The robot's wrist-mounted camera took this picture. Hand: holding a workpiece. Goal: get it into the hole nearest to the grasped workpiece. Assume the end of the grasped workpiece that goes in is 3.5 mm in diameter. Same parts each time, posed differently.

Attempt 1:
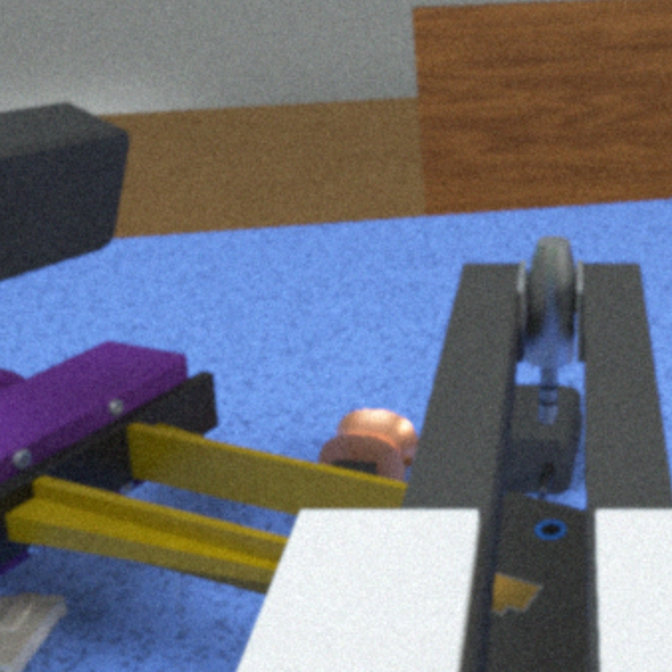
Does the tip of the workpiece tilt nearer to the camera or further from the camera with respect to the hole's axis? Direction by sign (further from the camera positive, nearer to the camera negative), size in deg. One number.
1.0

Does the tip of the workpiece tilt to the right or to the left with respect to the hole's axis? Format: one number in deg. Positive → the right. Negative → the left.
-3.5

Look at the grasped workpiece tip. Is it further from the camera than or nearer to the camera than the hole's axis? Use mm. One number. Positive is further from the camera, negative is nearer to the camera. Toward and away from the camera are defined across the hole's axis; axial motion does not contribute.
-4

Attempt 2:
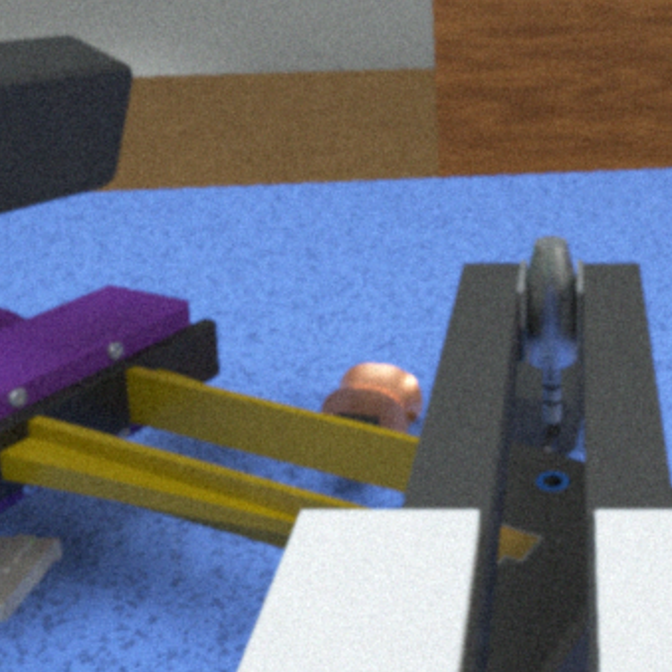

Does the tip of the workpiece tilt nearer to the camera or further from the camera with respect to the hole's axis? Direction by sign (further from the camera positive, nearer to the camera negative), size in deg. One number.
0.0

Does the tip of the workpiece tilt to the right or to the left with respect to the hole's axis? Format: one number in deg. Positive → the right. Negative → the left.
0.0

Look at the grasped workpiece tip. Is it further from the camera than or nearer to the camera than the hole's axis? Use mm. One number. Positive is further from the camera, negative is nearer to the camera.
0

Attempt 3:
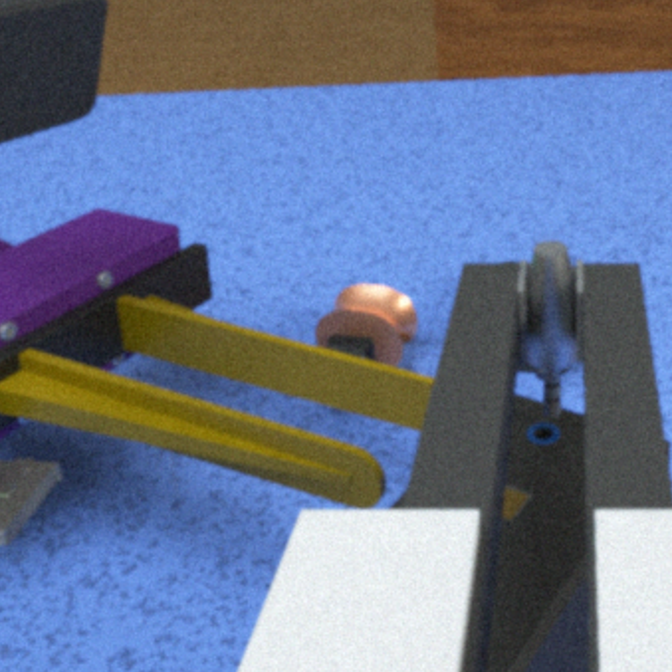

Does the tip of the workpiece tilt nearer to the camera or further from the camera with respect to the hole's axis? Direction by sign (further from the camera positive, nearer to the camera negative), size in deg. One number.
0.0

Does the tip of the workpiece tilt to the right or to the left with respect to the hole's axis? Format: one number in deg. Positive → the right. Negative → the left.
0.0

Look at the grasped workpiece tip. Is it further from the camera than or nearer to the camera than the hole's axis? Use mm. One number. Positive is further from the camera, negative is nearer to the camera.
2

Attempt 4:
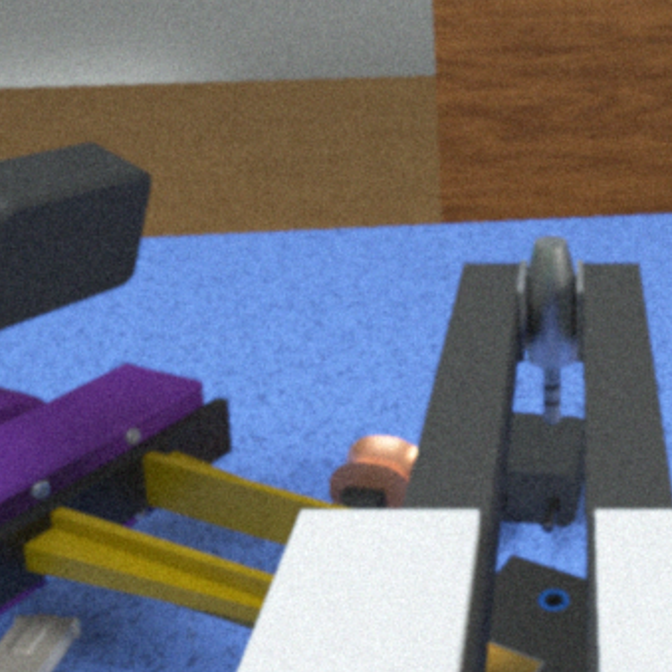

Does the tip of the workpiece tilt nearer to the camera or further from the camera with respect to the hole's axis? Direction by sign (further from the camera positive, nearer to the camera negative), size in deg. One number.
0.0

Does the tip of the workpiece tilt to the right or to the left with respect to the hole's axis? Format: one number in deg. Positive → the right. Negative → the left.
0.0

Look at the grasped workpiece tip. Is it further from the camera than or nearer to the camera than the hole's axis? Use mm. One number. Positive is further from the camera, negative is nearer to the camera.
-3

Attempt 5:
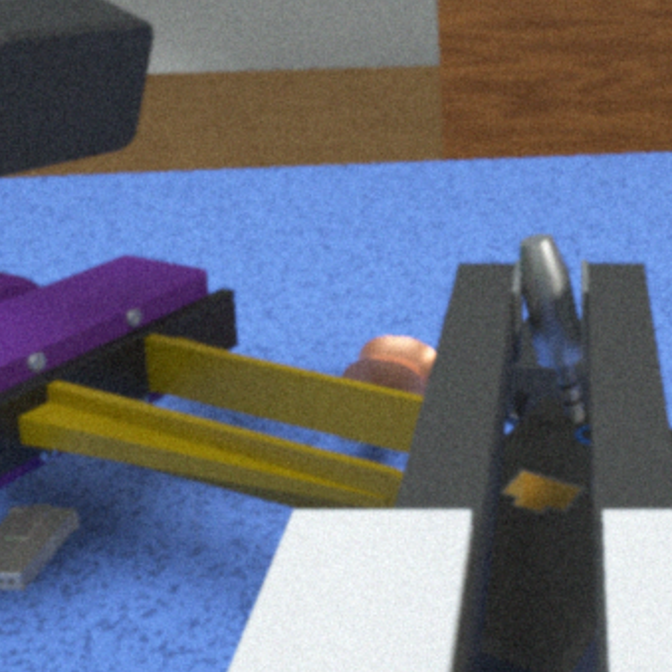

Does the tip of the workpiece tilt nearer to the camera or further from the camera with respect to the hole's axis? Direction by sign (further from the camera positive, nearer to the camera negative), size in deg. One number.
-4.5

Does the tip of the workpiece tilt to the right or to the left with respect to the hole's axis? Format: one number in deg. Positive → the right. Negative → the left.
11.6

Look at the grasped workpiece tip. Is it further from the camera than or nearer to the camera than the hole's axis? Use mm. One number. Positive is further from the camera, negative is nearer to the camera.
0

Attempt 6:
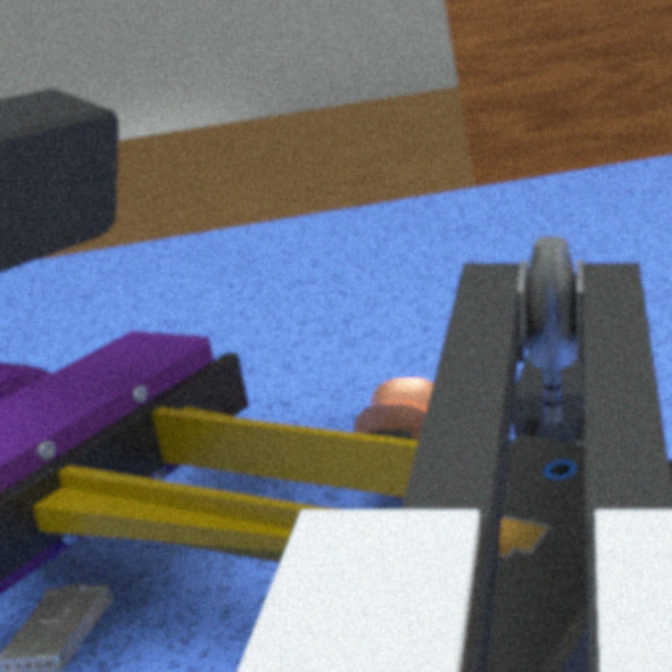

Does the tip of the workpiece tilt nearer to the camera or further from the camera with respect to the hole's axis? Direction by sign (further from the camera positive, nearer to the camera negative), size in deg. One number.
0.9

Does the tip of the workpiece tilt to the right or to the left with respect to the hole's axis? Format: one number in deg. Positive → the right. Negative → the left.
-7.4

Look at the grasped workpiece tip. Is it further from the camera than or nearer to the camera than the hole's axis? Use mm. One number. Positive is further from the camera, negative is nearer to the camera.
1

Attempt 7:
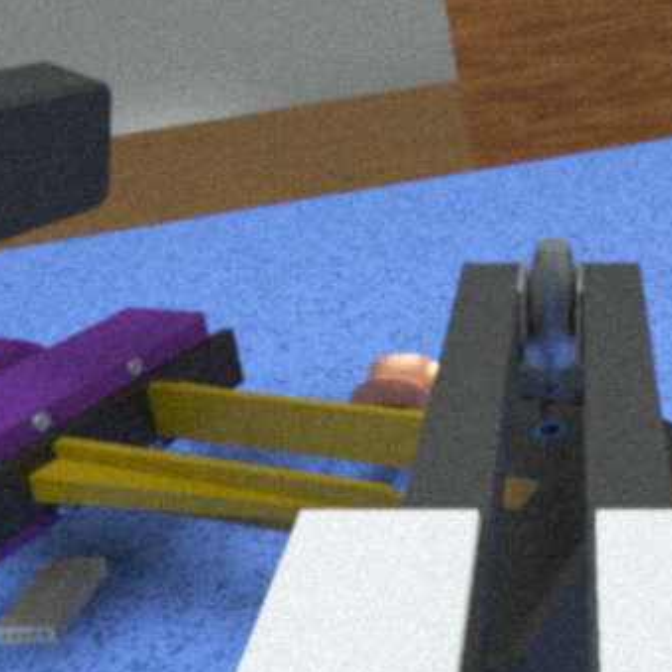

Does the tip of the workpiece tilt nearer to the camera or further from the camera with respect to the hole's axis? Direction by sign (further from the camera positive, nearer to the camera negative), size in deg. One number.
3.3

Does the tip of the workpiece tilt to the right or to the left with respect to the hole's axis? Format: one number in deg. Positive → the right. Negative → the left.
-9.6

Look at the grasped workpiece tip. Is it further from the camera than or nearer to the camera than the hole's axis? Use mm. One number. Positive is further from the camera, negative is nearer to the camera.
-1

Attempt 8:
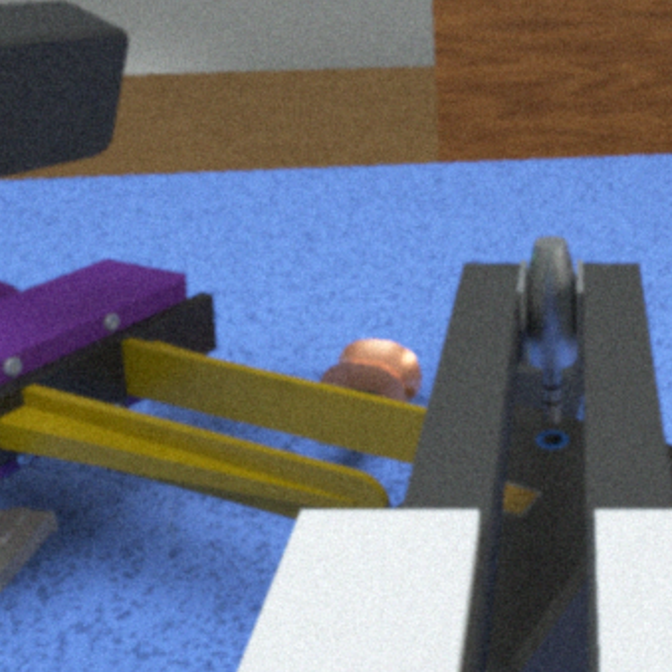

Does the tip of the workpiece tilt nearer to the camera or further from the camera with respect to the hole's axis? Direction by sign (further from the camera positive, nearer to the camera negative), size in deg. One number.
0.0

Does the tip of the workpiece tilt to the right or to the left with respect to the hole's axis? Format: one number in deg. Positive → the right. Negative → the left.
0.0

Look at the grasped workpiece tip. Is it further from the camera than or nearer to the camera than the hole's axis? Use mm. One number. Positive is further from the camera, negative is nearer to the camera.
0
